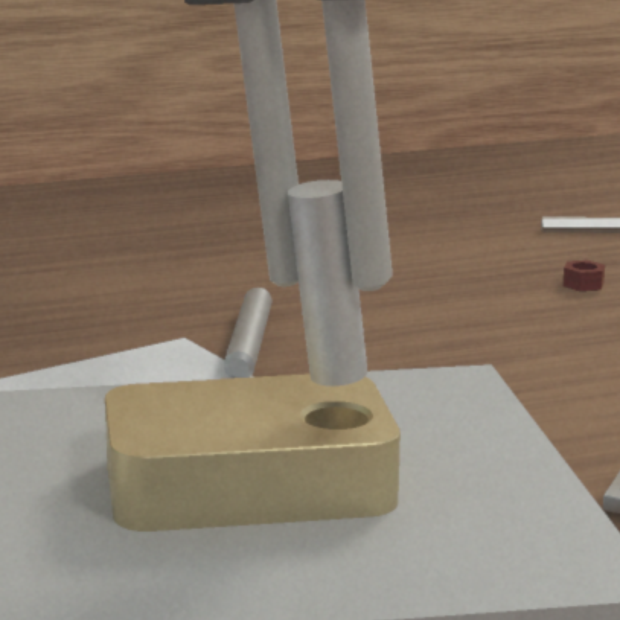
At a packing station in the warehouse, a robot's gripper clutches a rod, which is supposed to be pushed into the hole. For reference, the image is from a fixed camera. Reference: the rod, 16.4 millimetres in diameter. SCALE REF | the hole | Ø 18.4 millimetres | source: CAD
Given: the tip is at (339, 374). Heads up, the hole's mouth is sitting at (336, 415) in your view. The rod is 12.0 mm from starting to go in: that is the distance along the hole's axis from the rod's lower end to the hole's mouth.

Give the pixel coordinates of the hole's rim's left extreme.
(304, 414)
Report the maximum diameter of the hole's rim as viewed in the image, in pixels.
64
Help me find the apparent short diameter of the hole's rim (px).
25
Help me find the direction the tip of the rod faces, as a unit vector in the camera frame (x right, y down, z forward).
[0.12, 0.92, 0.36]
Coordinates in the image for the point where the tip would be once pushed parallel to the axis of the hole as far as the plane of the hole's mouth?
(338, 413)
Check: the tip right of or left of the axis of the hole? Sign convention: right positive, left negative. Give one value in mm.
+0.6
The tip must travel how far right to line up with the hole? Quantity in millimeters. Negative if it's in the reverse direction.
-0.6
